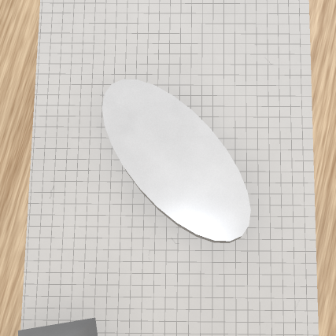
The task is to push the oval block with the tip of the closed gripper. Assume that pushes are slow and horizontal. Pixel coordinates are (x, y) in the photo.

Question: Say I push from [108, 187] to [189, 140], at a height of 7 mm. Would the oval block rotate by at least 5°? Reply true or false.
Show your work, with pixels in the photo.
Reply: In the photo, it goes mostly right.
The center of mass is at [175, 160].
The push's line passes above the center of mass.
Pushing right, above the center of mass, turns it clockwise.
Answer: true
